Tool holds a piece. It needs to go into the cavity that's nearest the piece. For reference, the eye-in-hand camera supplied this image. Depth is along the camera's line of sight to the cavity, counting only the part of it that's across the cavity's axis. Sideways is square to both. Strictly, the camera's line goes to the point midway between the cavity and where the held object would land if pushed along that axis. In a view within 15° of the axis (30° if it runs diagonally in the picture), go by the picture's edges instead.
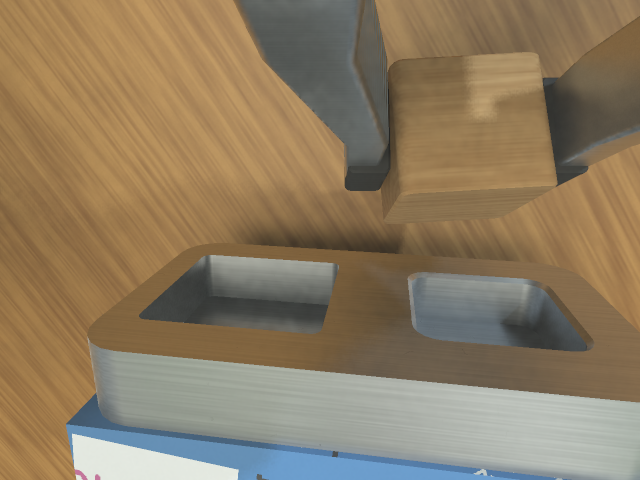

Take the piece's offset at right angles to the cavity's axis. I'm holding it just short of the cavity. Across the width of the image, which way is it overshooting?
To the left.
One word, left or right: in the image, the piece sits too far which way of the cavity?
left
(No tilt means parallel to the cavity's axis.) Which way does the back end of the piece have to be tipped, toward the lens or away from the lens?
Toward the lens
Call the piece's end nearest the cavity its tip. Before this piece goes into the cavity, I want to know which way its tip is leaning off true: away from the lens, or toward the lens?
Toward the lens
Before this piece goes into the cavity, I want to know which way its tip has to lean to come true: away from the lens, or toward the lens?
Away from the lens
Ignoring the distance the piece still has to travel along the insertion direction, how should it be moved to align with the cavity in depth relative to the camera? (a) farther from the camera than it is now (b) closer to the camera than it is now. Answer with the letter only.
a
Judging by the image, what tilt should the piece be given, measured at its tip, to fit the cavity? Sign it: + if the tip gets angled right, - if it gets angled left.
-13°
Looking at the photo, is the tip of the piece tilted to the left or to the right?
To the right.
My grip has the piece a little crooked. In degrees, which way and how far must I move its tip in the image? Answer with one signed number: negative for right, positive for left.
13°
